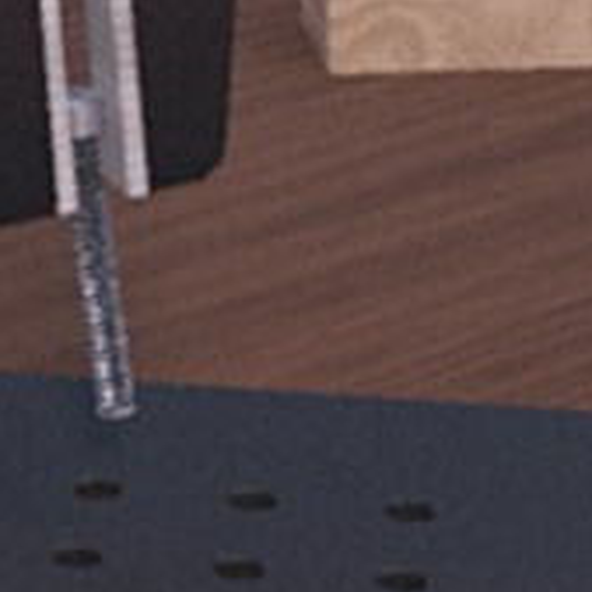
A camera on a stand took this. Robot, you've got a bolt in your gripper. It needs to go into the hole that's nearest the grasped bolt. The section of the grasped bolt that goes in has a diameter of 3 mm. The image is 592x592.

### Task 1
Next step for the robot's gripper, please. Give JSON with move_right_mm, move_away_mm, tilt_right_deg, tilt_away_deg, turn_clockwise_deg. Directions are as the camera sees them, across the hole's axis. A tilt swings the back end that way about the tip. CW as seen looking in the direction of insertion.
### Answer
{"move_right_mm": -1.5, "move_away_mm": 3.2, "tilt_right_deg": 8, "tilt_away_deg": -6, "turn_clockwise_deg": 0}
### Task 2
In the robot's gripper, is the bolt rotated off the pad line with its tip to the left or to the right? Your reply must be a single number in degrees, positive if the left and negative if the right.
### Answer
1
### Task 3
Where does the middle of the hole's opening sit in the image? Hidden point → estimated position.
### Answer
[97, 487]
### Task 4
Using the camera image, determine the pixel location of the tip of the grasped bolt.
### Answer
[117, 412]
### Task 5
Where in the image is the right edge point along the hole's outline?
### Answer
[122, 488]
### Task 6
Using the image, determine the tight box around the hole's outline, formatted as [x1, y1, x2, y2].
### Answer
[73, 477, 122, 498]
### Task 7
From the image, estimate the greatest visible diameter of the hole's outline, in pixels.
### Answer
49
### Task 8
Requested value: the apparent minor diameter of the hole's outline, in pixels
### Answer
21
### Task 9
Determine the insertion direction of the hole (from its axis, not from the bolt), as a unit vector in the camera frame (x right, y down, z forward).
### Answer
[0.02, 0.97, 0.24]
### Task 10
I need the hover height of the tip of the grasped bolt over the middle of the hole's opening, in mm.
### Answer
8.0
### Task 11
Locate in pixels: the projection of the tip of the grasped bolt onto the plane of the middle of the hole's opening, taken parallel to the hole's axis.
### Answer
[117, 505]
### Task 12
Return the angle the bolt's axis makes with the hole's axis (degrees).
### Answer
10
